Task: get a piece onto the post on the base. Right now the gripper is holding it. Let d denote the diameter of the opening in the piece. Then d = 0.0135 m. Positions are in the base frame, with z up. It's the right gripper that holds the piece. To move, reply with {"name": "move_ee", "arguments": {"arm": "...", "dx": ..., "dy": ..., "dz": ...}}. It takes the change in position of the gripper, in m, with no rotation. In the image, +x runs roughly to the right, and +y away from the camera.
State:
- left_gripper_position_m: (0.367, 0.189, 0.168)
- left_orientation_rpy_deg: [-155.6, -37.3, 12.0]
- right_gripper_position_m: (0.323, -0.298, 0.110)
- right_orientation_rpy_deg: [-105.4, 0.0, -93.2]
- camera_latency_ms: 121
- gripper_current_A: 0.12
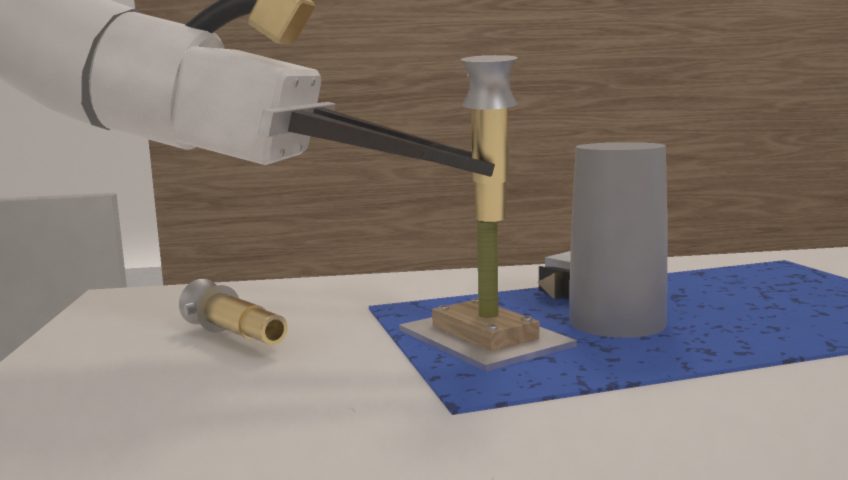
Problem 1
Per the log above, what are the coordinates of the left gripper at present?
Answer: (0.367, 0.189, 0.168)

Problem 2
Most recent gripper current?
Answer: 0.12 A
